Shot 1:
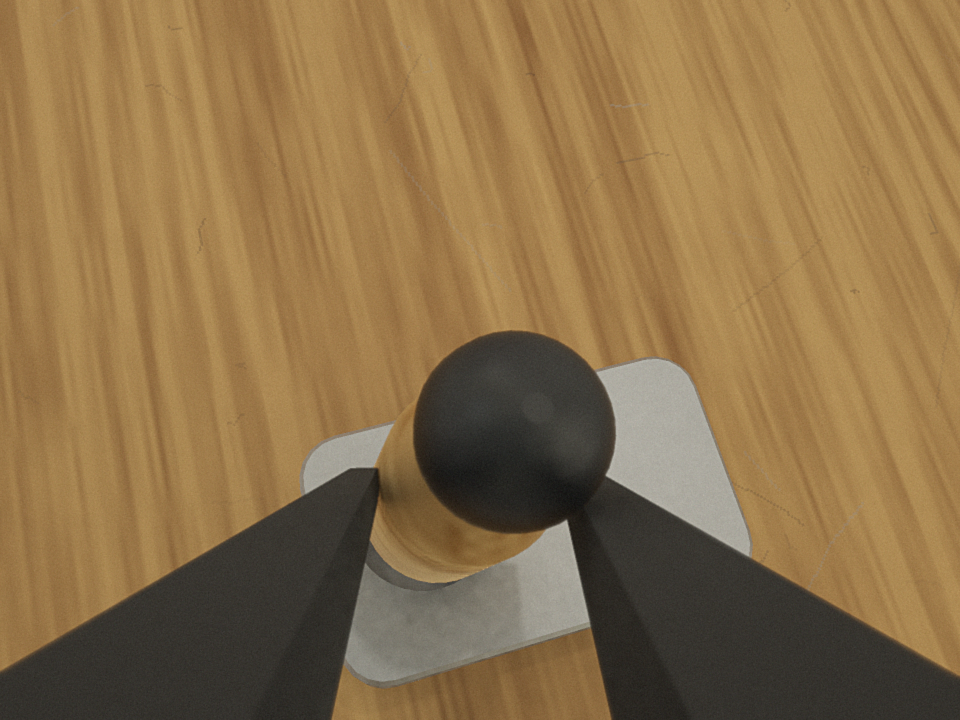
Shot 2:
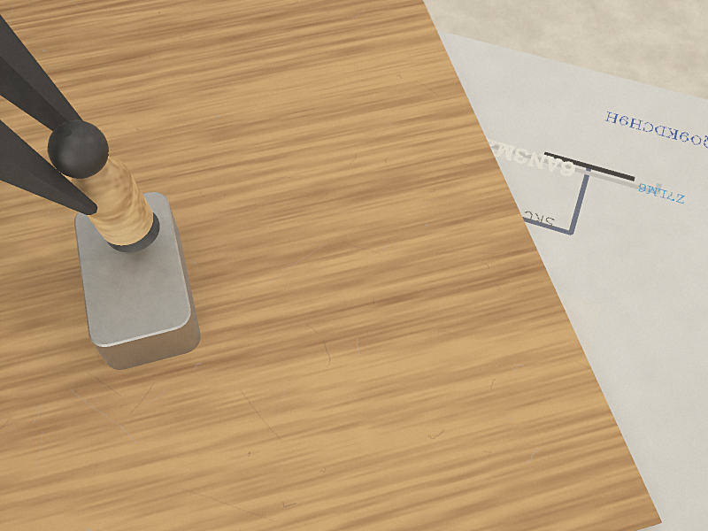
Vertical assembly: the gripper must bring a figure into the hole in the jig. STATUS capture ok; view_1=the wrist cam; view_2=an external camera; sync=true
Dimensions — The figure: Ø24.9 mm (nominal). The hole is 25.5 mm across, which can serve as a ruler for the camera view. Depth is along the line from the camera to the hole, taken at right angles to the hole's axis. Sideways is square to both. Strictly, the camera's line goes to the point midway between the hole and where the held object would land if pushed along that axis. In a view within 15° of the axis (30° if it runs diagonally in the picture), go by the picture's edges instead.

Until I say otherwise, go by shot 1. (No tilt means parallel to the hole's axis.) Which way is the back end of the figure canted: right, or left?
It's canted right.
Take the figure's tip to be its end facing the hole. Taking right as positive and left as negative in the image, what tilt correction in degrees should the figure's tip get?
6°
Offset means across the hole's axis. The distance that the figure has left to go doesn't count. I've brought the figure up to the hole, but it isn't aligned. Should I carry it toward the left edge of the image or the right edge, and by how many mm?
The left edge, 2.1 mm
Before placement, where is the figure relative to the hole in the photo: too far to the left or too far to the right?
It's too far to the right.
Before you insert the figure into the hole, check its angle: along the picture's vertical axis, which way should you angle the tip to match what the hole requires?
Down
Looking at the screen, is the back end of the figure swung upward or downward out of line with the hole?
downward
